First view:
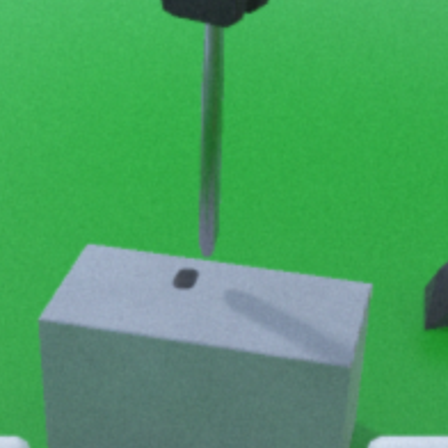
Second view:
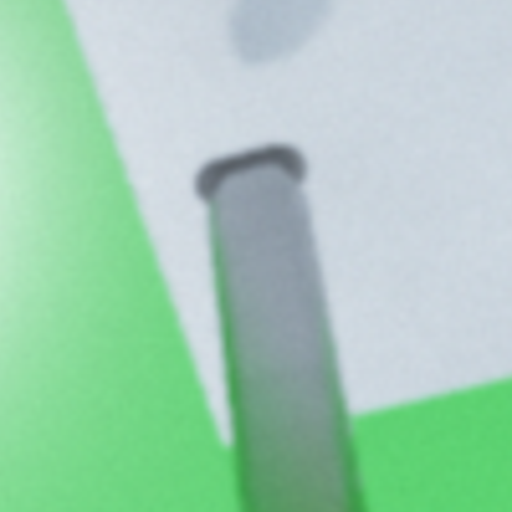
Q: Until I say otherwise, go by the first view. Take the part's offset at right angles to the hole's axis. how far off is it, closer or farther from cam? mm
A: closer, 2.2 mm
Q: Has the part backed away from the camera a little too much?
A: No
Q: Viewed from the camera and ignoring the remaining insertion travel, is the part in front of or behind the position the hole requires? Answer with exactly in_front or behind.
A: in_front
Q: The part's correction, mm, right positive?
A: -5.3 mm
